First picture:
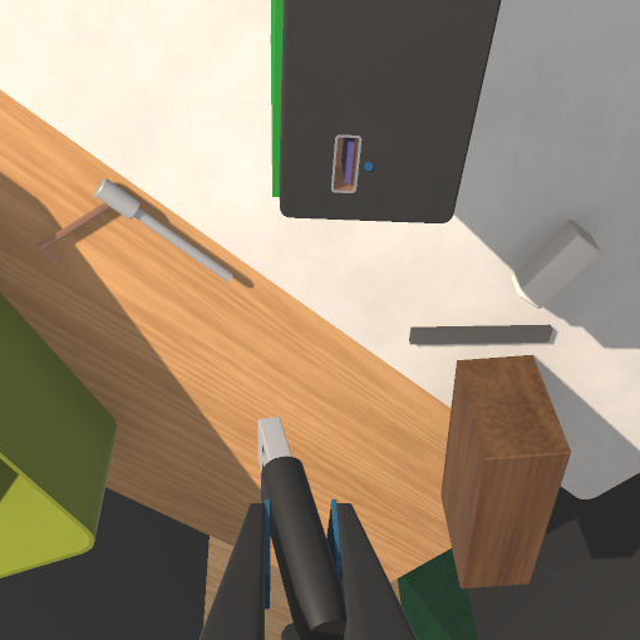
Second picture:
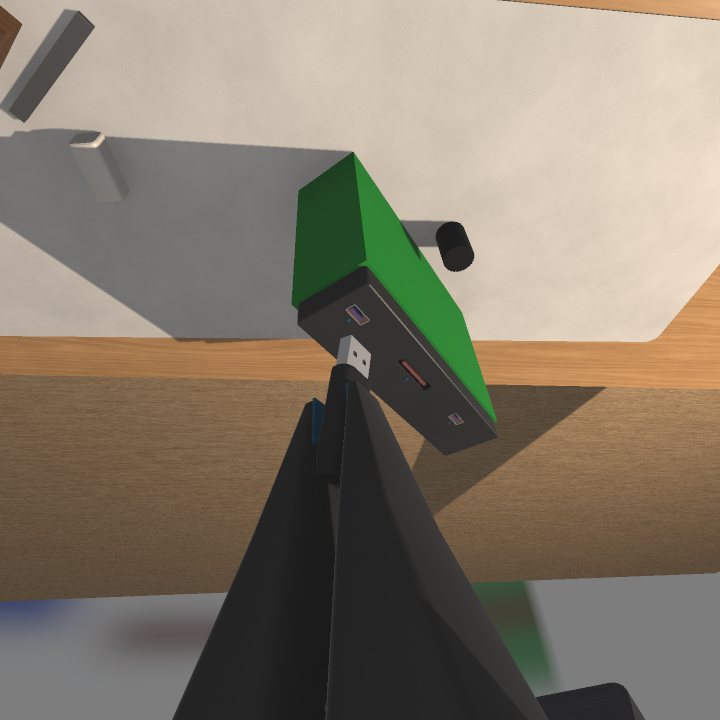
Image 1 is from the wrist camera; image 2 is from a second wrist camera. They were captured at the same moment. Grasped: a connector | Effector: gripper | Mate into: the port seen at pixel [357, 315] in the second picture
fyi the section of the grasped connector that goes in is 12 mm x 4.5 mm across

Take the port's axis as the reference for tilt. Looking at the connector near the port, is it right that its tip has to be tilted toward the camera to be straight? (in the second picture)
No
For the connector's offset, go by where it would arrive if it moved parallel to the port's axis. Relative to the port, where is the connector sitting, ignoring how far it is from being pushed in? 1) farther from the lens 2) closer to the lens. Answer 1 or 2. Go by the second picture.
2
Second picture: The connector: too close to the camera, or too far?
Too close
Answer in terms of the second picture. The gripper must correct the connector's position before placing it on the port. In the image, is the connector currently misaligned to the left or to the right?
To the left
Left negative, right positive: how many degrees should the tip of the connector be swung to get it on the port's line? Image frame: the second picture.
-10°
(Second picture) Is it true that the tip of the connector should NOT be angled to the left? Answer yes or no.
no
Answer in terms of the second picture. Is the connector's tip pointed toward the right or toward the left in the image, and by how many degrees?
Toward the right, 10°
